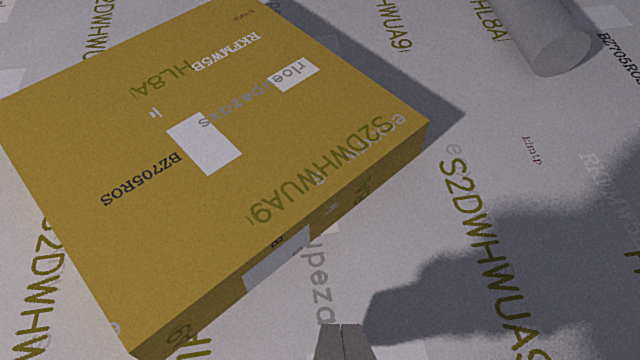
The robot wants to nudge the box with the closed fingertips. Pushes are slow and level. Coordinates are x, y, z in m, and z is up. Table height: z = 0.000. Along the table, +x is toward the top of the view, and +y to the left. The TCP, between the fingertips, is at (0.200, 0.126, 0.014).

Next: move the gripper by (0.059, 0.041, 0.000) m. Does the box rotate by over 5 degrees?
No
